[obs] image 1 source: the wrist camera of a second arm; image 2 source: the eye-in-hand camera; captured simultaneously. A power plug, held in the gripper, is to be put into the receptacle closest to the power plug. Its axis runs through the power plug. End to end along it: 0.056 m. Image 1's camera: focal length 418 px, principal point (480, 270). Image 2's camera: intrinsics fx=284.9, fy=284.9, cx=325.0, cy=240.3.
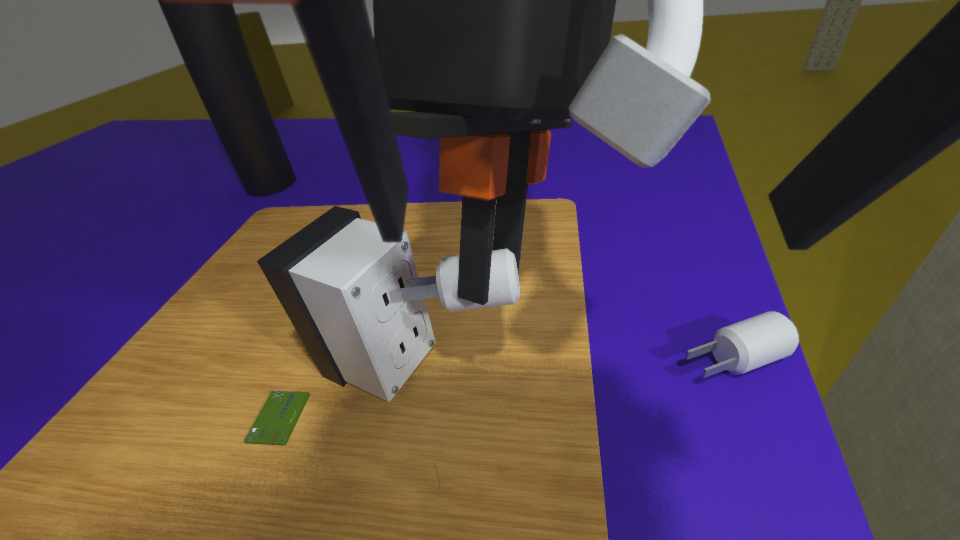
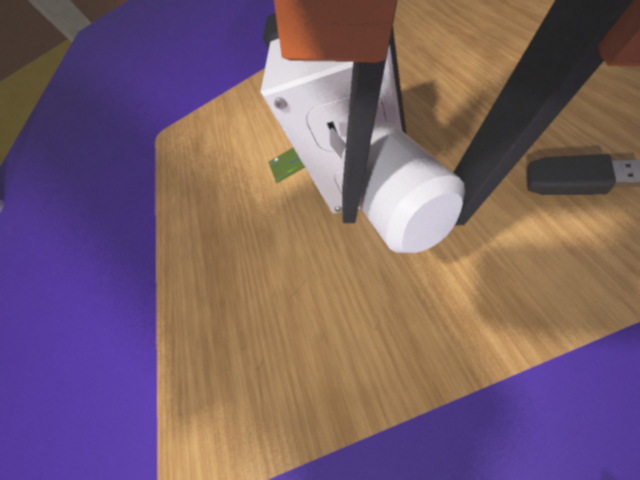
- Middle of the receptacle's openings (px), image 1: (393, 291)
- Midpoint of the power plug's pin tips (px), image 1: (405, 290)
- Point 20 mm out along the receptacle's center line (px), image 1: (425, 301)
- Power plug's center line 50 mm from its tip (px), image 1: (505, 277)
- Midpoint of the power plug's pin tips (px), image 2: (346, 132)
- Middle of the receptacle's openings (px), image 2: (347, 125)
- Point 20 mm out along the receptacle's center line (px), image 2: (348, 162)
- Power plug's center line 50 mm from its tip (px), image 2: (419, 212)
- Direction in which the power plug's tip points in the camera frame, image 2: [-0.36, -0.68, 0.64]
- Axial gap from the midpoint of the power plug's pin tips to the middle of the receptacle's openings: 8.0 mm
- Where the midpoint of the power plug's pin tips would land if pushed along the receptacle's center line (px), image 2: (345, 118)
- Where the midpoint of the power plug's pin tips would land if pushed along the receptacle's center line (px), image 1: (392, 286)

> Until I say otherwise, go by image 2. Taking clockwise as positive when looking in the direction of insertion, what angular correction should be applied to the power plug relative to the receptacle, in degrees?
-20°

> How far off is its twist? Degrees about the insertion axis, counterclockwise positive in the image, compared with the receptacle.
-20

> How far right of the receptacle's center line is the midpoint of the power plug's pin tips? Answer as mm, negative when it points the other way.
-0.5

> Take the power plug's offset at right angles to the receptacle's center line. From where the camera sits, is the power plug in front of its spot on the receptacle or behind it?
in front

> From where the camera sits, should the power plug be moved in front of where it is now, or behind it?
behind

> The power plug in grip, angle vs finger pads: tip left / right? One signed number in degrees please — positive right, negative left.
-22

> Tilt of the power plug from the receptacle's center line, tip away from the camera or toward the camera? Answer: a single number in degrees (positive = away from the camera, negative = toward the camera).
+13

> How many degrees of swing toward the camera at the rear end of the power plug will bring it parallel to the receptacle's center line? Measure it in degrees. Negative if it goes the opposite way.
-13

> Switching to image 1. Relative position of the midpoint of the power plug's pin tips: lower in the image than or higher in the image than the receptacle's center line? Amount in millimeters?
Higher, 2.4 mm

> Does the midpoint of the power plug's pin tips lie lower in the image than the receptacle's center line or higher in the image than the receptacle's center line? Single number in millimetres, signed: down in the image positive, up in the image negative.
-2.4
